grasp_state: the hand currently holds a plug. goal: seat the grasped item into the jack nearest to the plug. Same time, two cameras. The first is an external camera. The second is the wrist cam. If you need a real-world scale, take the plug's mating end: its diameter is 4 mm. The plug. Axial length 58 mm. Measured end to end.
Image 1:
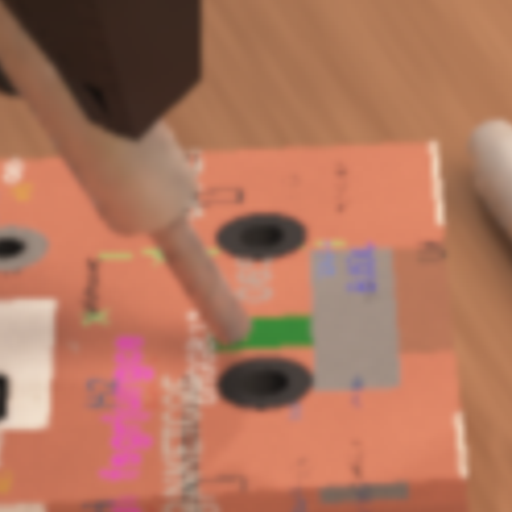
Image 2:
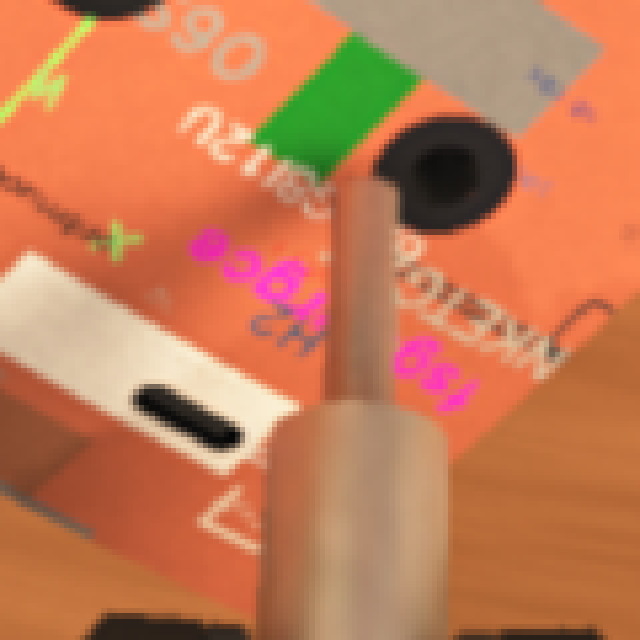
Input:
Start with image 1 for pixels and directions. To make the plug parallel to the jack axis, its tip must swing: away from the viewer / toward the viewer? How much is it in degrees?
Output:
5° toward
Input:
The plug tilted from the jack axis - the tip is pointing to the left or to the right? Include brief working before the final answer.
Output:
Tip at [236, 334]
20 mm back along its center line: [141, 184]
If it were straight, that would be at [218, 156]
The difference has a component of 79.7 px to the left
At about 10.93 px/mm, that's 79.7 / 10.93 = 7.3 mm
Its back end leans asin(7.3 / 20) = 21° that way, so its tip points to the right
Answer: right
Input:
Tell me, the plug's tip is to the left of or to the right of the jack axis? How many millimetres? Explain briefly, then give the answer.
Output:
Tip at [236, 334], jack at [264, 383]
Gap along the axis ≈ 2.6 mm
Pushed straight in, it lands at [238, 356]
Its miss has a component of 24.1 px to the left
Scale that way ≈ 10.49 px/mm
Offset = 24.1 / 10.49 = 2.3 mm
Answer: 2.3 mm left
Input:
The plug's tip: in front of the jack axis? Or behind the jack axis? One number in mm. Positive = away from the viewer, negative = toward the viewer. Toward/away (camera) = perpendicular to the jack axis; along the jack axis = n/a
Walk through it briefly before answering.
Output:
Image 1: tip at [236, 334], jack at [264, 383]
Image 2: tip at [365, 188], jack at [444, 175]
Let g be the gap along the axis, d the offset away from image 1's camera, and s the offset to the right in image 1
s ≈ -2.3 mm
In image 1 it looks 5.0 mm out along the axis: 0.83 g + 0.56 d = 5.0
In image 2 it looks -0.7 mm out along the axis: 0.58 g - 0.66 d - 0.47 s = -0.7
Solving: g = 2.6 mm, d = 5.0 mm
Answer: 5.0
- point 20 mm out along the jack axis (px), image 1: [248, 206]
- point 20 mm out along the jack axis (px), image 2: [512, 371]
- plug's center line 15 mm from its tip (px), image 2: [358, 396]
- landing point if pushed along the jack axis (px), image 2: [359, 165]
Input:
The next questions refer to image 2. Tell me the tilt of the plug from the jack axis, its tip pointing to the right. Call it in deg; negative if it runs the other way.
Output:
14
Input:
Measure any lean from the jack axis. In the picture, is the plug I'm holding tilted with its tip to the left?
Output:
No
